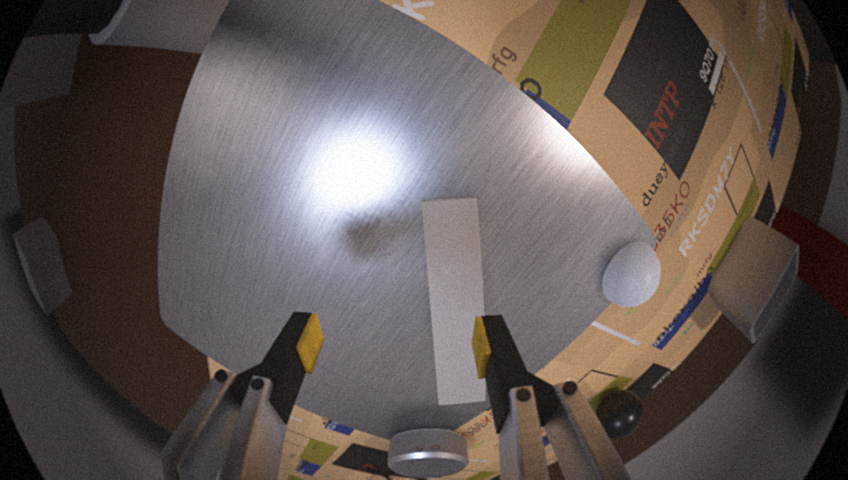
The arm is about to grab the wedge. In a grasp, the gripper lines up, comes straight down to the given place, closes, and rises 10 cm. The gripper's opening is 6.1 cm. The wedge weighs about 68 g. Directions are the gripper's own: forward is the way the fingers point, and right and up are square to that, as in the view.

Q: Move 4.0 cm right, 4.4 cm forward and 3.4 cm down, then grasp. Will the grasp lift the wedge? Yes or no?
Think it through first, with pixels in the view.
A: Open fingertips: (420, 321) and (520, 318)
Their height above the table: 1.3 cm
Way in: clear.
The fingers overlap it by 2.1 cm from their tips.
Width at the pads: 2.7 cm
Once gripped, the pads press on it head-on.
Weight: about 68 g
Center of mass: (456, 324), 0.1 cm horizontally from the middle of where it's gripped
The pads can hold that.
Answer: Yes
